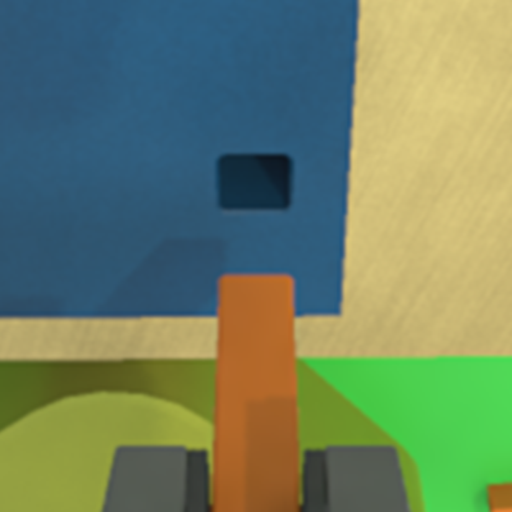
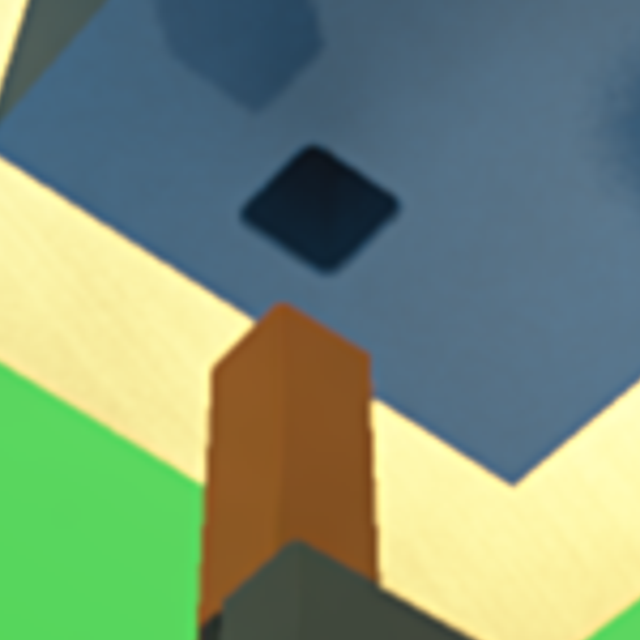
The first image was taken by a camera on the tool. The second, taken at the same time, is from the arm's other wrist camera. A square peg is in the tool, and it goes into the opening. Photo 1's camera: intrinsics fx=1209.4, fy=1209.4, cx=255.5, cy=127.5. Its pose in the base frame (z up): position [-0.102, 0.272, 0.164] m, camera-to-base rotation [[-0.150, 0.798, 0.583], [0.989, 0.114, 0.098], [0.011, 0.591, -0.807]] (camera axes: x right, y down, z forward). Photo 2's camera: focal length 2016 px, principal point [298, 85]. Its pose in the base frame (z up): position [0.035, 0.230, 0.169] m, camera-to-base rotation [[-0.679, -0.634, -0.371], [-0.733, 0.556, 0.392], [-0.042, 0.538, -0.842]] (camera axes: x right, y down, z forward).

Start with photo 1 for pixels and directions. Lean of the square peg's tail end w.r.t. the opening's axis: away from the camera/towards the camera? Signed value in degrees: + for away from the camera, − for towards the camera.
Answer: -3
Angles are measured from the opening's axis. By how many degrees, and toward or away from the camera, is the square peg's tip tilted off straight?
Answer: 3 degrees, away from the camera.
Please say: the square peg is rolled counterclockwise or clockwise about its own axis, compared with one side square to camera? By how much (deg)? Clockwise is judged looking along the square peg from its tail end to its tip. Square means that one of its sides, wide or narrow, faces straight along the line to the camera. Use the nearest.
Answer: 0°
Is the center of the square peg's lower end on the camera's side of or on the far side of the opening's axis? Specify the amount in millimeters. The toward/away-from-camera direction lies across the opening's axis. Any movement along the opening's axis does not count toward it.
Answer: 2 mm to the far side
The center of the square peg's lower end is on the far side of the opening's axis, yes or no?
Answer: Yes
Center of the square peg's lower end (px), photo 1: [256, 303]
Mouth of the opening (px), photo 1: [254, 184]
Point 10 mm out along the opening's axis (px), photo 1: [255, 245]
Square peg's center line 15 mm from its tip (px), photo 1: [256, 417]
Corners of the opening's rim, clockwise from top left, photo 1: [217, 155], [291, 155], [290, 211], [219, 212]
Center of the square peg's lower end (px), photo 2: [290, 364]
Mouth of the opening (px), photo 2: [320, 211]
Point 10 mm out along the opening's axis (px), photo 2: [314, 307]
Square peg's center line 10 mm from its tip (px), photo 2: [289, 486]
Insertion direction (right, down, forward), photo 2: [0.04, -0.54, 0.84]
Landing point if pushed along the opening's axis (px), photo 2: [301, 198]
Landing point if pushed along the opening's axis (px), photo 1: [254, 195]
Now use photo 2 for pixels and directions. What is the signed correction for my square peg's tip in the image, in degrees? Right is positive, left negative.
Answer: 2°
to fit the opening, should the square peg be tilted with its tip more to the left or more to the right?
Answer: right
